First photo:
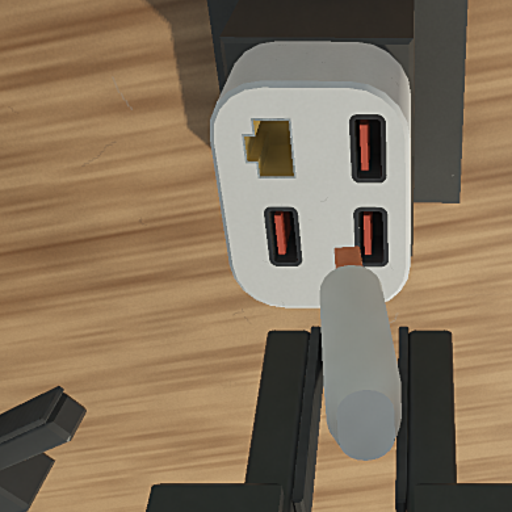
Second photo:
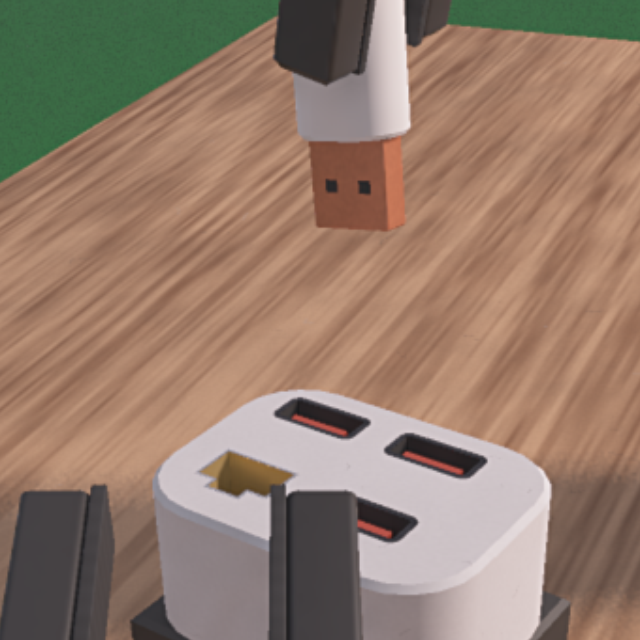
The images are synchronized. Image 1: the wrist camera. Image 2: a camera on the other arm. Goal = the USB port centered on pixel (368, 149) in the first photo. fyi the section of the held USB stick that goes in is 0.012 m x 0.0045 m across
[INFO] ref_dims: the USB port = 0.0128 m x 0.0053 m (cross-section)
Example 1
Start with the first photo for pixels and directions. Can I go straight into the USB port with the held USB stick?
No. Tilt the held USB stick's back end 5.4° left and 9.9° to the far side, pivoting on its tip. Shift the held USB stick 1 mm right and 9 mm to the near side. Then slide it straight in.
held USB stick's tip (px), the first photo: (348, 277)
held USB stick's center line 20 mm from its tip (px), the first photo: (354, 328)
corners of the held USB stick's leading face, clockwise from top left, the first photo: (333, 247), (359, 245), (362, 307), (337, 308)
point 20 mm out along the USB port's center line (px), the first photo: (363, 196)
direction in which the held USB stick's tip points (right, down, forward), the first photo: [-0.12, -0.50, 0.86]
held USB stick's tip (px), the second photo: (360, 226)
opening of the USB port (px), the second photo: (321, 418)
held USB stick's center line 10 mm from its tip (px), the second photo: (355, 150)
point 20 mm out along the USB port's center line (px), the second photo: (318, 298)
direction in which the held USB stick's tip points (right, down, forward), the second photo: [0.09, 0.90, 0.43]
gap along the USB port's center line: 34 mm
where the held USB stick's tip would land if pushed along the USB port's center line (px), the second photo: (361, 440)
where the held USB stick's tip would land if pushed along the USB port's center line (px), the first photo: (358, 189)
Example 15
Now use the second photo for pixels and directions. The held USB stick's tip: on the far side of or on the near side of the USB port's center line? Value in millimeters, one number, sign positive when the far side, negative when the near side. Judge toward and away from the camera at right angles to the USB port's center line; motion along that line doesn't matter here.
-7
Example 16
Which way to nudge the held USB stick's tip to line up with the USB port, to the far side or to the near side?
far side
